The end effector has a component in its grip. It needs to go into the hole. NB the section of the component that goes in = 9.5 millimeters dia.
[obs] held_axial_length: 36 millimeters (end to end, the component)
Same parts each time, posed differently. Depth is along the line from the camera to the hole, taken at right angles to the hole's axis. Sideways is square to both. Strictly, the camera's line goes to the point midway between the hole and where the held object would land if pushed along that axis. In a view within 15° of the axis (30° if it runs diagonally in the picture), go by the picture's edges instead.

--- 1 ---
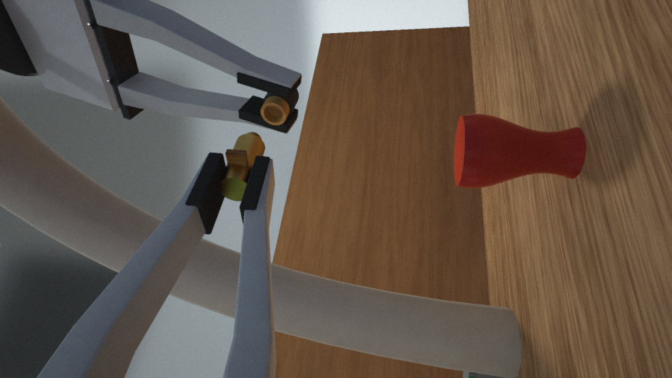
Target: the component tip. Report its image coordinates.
(253, 138)

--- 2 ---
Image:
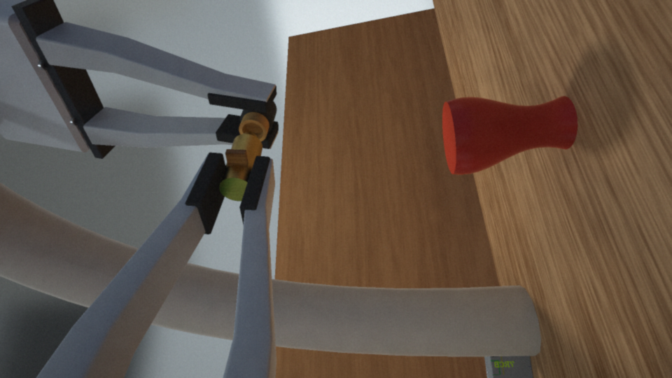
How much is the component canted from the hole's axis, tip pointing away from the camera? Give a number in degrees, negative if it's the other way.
2
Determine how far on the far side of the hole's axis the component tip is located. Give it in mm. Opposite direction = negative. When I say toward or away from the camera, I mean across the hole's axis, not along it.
-0.5
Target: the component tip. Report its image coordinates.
(250, 138)

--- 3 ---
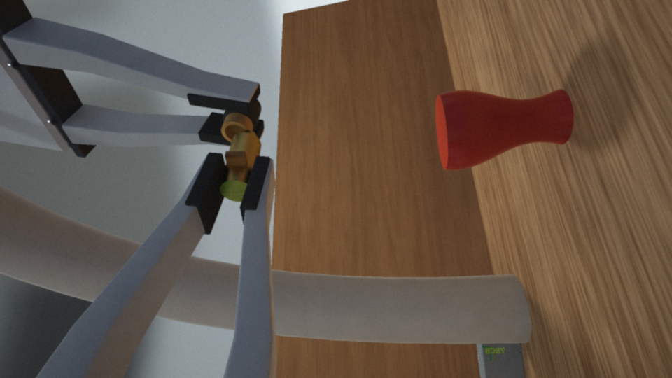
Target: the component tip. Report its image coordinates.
(248, 135)

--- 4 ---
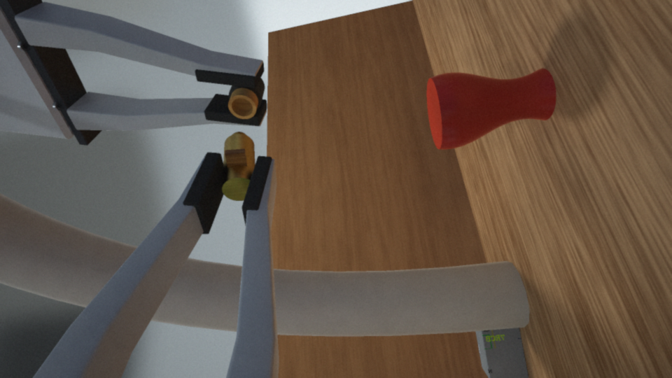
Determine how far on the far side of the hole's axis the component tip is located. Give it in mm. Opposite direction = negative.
6.8
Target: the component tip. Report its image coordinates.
(239, 138)

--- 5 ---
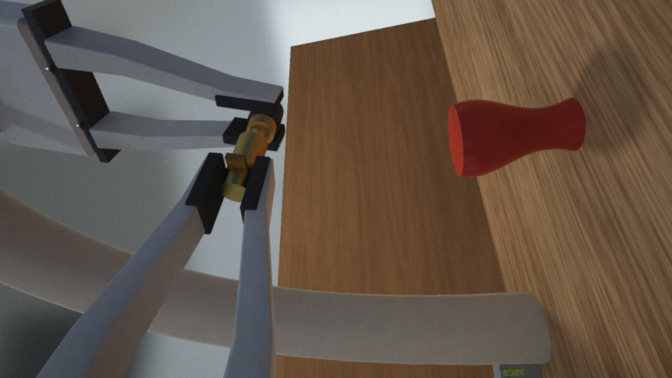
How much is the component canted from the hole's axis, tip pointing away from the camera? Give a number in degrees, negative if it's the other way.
-11
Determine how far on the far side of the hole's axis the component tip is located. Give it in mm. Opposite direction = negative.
-3.6
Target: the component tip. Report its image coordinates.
(256, 133)

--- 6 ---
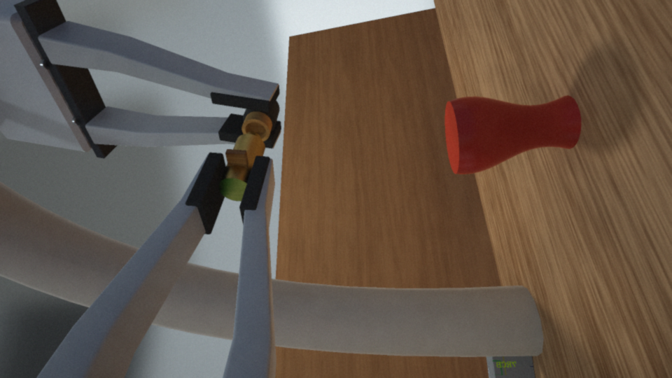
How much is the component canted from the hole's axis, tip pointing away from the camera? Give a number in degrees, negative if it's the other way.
0
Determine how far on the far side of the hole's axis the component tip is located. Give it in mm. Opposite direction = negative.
0.0
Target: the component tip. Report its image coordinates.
(253, 138)

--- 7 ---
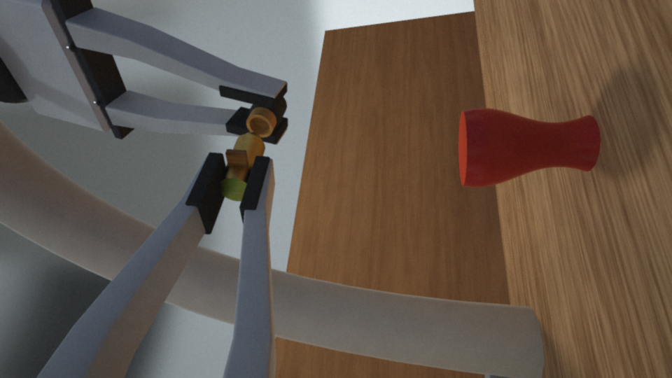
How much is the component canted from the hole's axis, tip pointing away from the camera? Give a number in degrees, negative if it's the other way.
4
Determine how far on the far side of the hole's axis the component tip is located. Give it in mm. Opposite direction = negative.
-0.6
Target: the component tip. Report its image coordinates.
(253, 138)
